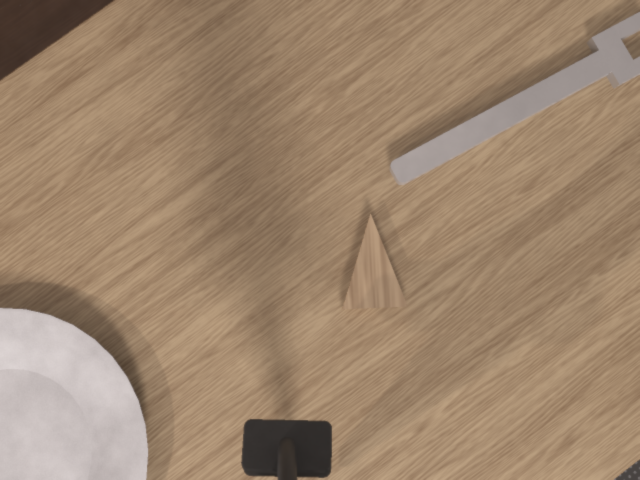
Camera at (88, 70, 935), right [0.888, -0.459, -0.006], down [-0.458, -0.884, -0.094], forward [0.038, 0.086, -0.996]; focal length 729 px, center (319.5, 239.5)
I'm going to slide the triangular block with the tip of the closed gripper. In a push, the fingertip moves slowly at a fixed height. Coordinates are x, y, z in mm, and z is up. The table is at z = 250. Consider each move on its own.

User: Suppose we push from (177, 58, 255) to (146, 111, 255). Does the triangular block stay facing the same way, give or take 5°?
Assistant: No

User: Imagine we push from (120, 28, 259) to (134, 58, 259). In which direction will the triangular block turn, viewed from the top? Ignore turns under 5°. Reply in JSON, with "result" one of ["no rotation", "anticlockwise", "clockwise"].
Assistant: {"result": "no rotation"}

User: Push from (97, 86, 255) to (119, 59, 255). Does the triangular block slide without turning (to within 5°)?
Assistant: No.

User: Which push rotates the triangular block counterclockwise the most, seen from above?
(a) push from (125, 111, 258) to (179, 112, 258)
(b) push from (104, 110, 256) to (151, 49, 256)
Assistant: (b)

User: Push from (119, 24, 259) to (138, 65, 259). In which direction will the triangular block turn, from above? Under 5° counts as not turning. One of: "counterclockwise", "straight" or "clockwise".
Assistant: straight

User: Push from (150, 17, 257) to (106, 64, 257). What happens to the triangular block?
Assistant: It slides, and turns clockwise by about 15° (seen from above).

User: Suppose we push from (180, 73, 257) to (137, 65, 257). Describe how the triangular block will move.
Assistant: It slides, and turns clockwise by about 25° (seen from above).

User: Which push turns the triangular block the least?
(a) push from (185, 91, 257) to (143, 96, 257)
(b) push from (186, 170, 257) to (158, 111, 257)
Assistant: (b)

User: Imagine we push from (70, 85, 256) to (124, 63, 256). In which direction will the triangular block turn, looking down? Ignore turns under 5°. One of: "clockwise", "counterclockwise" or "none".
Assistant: counterclockwise

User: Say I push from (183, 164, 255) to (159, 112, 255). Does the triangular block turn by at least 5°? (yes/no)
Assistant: no
